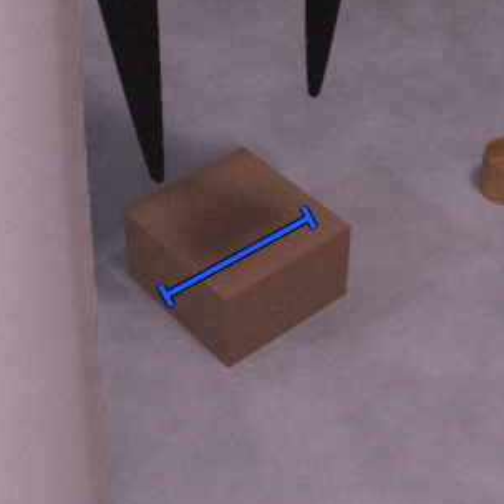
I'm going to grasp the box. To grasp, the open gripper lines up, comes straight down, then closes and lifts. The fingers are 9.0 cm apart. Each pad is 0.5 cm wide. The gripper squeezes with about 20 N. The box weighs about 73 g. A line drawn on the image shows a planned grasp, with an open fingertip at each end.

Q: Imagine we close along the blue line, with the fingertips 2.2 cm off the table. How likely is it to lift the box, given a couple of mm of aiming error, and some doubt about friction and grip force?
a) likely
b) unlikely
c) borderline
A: a
